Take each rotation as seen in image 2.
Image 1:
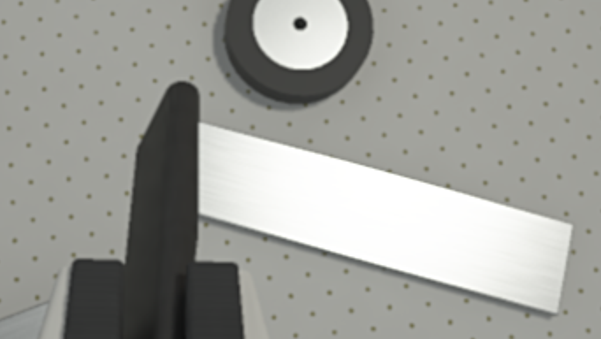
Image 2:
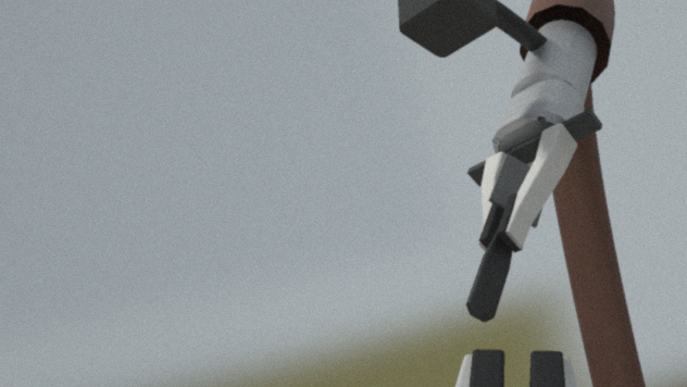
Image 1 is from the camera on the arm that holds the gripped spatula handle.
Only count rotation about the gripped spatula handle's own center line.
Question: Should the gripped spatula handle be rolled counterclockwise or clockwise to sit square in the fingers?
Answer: Clockwise

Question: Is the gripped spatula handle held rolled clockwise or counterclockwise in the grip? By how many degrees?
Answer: Counterclockwise, 22°
